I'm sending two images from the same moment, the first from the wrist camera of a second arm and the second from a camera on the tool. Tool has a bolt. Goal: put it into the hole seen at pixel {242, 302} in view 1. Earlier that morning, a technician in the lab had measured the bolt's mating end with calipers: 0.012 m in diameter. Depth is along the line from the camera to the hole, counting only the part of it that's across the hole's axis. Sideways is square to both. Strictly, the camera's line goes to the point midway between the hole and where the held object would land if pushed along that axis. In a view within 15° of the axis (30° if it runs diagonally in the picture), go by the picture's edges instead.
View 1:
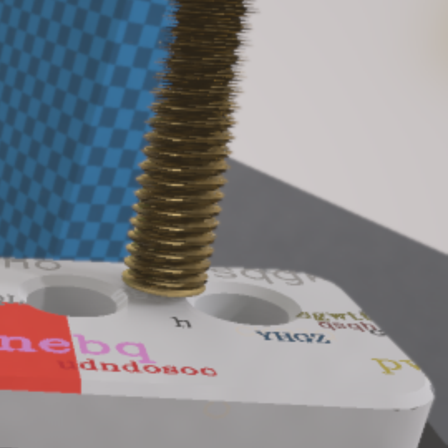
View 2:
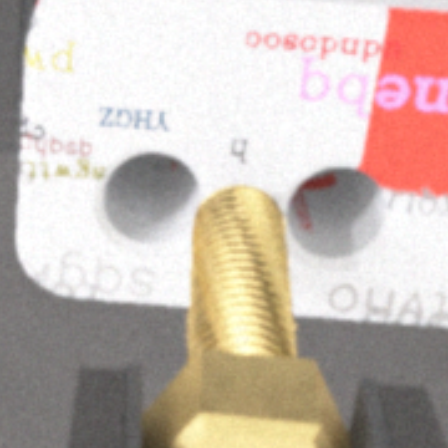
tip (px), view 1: (162, 285)
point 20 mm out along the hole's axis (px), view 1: (272, 160)
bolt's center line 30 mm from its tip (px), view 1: (201, 62)
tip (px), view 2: (238, 223)
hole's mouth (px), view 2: (152, 202)
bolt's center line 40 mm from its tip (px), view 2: (243, 412)
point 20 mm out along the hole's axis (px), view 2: (153, 269)
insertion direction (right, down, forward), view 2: [0.06, -0.50, 0.87]
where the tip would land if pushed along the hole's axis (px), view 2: (237, 219)
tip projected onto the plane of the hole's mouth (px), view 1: (161, 295)
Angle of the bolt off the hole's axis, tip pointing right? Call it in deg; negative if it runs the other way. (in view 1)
-0.3
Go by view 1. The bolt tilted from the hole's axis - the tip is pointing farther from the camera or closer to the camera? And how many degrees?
closer, 6.0 degrees
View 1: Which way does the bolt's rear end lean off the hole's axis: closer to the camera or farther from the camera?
farther
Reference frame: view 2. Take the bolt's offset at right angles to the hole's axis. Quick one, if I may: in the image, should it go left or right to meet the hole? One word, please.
left
